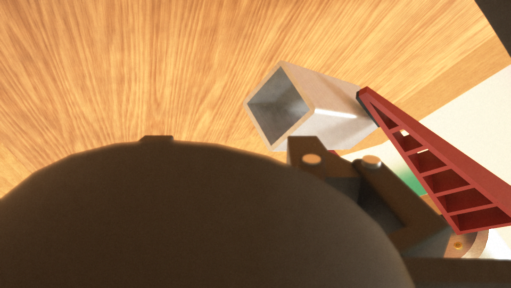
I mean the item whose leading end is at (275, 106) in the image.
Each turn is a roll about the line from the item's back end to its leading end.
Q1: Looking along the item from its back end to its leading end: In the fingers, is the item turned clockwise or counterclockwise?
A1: Clockwise

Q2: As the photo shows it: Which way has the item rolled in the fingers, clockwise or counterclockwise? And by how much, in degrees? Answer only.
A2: 15.3° counterclockwise

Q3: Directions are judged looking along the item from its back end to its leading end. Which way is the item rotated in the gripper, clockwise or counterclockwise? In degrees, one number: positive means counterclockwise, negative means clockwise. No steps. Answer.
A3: -15.3

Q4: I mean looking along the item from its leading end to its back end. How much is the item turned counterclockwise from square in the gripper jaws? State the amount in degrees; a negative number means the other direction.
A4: +15.3

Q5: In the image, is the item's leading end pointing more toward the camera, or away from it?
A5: Toward
